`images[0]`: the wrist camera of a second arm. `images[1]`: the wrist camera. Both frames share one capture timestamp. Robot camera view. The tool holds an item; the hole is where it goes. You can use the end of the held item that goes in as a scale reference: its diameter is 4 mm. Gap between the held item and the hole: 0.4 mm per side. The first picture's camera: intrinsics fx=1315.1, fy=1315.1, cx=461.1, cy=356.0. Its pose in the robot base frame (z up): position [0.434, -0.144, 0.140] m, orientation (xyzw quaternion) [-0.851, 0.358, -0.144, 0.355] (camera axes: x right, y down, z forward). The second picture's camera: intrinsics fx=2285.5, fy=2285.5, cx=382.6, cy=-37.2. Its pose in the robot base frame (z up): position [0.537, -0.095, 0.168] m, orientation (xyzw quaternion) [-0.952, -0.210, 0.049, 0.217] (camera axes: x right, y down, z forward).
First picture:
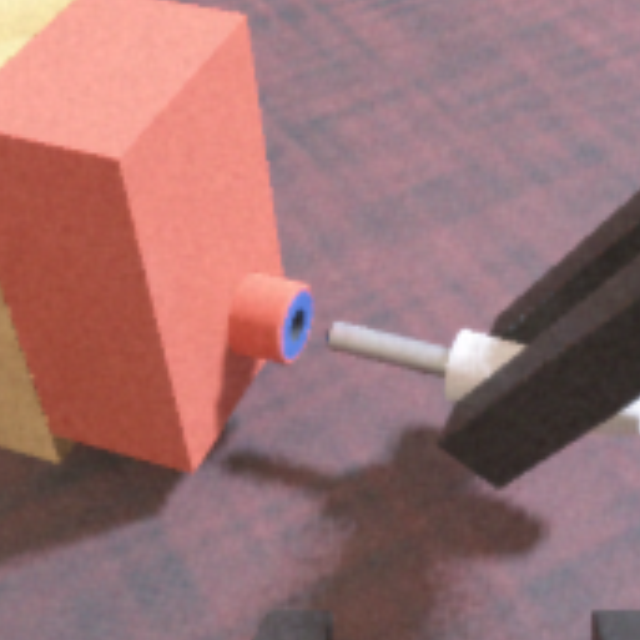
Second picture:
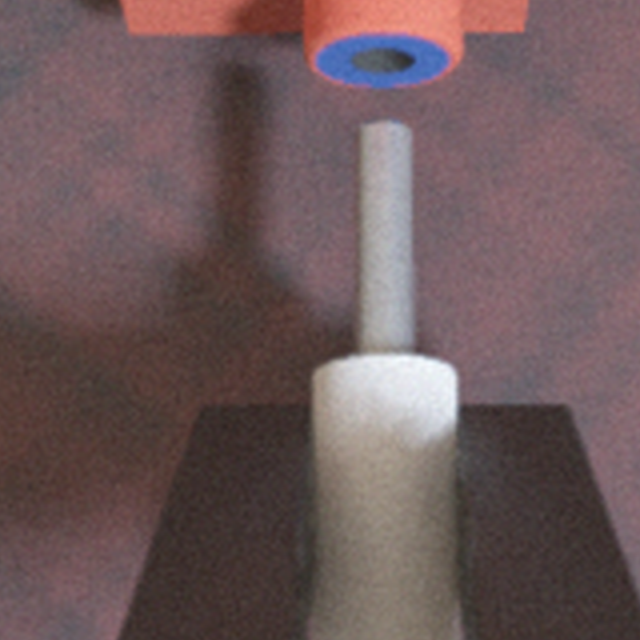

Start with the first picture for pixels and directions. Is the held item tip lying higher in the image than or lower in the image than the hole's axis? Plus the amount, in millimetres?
Lower, 0.2 mm
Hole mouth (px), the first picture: (297, 325)
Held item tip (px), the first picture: (330, 334)
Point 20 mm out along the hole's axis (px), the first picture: (436, 359)
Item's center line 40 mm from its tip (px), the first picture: (620, 406)
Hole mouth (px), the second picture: (382, 60)
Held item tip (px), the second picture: (383, 124)
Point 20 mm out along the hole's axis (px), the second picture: (383, 333)
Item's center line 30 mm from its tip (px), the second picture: (385, 556)
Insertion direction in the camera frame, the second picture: [0.00, -0.90, 0.43]
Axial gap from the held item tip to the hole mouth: 4.8 mm
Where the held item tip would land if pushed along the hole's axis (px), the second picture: (382, 62)
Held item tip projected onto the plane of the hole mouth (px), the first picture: (297, 326)
